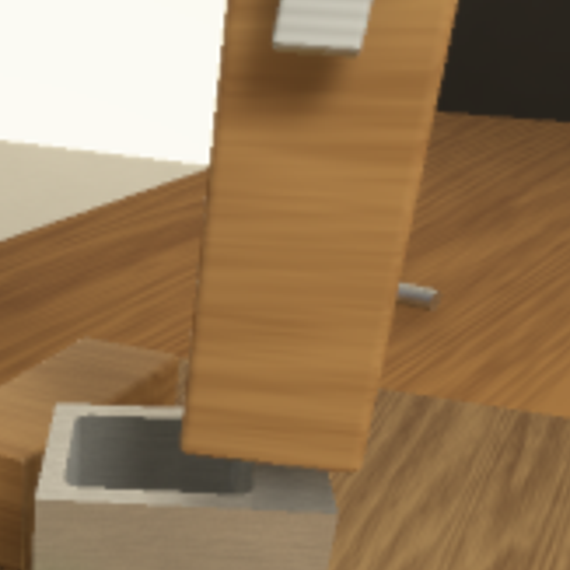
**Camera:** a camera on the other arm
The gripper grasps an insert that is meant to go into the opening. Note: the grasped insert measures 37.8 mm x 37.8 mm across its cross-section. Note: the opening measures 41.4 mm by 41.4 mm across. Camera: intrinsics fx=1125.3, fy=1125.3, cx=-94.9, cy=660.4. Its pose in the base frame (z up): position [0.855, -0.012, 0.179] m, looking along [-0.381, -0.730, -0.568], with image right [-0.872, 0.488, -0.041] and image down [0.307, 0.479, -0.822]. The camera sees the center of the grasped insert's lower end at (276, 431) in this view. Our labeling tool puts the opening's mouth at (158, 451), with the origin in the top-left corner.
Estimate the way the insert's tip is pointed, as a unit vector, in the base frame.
[0.00, 0.00, -1.00]

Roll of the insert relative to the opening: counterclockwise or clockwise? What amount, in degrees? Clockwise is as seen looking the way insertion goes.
10° clockwise

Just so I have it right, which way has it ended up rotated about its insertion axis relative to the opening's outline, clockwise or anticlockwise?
Clockwise

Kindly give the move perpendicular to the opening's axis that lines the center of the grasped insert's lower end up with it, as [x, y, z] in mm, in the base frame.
[19.1, -17.1, 0.0]

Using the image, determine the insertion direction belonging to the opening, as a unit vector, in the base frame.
[0.00, 0.00, -1.00]

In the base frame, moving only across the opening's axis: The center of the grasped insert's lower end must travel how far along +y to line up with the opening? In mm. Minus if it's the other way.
-17

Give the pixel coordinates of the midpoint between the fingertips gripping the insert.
(320, 72)

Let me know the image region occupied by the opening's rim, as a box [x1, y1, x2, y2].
[62, 414, 254, 495]

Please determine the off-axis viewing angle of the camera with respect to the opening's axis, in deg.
66

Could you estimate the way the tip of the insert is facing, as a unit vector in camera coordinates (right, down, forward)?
[0.04, 0.82, 0.57]

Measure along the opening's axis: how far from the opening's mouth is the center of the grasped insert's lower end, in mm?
7 mm

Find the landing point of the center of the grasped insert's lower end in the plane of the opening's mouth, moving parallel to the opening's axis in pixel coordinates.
(272, 458)
